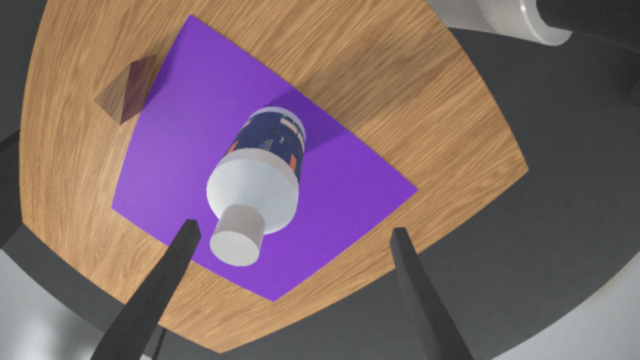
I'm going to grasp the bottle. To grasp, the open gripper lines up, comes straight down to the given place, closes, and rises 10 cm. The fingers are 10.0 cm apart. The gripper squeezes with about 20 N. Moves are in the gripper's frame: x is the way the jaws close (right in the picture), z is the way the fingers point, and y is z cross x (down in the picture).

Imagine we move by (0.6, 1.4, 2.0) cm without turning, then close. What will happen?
A finger hits the bottle on the way in.
